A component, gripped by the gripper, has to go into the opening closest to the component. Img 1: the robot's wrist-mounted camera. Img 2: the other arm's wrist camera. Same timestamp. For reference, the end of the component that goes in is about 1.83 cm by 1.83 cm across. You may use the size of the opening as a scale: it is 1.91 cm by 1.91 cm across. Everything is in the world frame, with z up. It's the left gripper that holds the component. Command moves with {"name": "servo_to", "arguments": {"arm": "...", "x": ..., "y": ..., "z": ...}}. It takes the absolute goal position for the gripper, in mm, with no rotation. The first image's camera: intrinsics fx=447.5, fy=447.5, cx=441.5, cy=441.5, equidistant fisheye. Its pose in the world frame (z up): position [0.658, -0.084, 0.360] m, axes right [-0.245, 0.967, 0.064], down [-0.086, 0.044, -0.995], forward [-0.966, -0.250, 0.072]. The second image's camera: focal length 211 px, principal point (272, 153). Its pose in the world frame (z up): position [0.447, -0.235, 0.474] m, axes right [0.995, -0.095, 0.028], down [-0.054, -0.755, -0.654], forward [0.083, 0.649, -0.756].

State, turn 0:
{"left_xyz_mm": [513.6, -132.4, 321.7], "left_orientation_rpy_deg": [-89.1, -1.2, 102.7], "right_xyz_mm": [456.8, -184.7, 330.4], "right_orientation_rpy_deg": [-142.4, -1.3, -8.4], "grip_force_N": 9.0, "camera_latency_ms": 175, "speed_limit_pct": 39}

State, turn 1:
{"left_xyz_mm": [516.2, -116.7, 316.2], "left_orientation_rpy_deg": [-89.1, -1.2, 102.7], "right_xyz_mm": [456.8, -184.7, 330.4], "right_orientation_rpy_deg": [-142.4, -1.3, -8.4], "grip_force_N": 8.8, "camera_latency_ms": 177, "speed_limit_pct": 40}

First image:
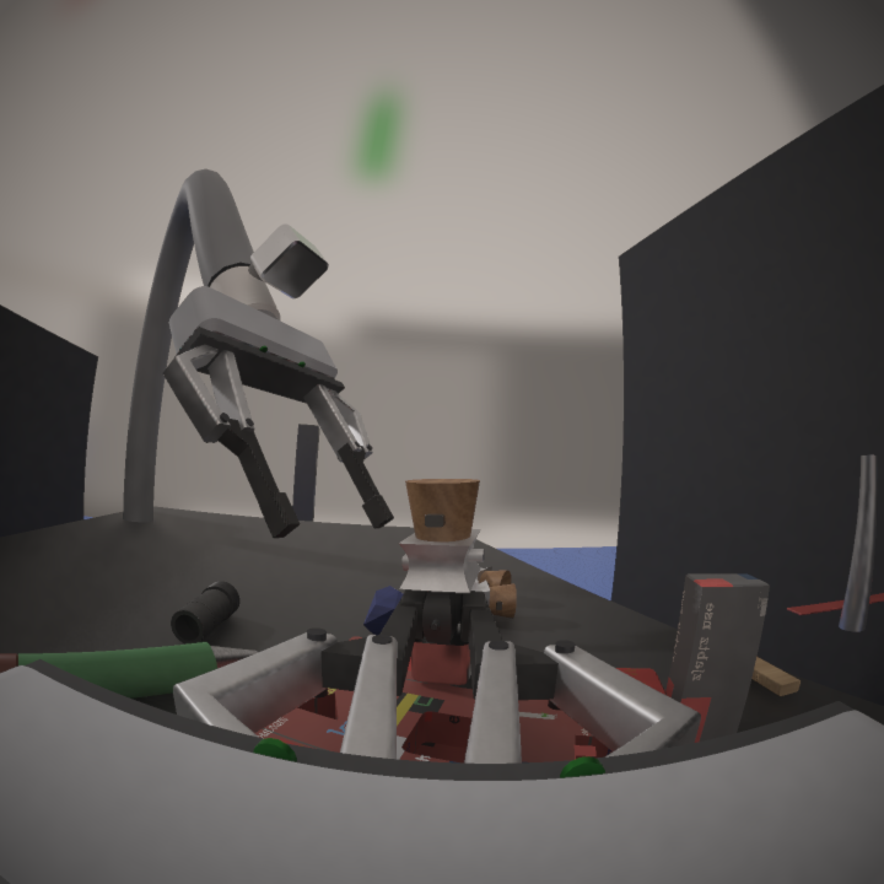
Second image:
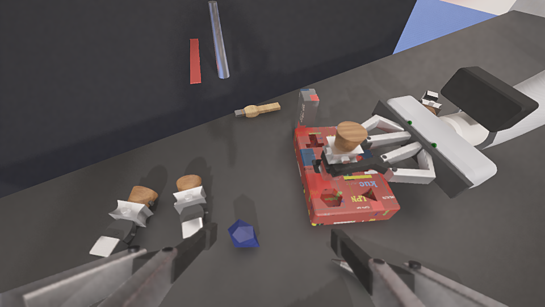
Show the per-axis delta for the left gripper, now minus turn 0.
[2.6, 15.7, -5.5]

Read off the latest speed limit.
40%

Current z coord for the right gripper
330.4 mm
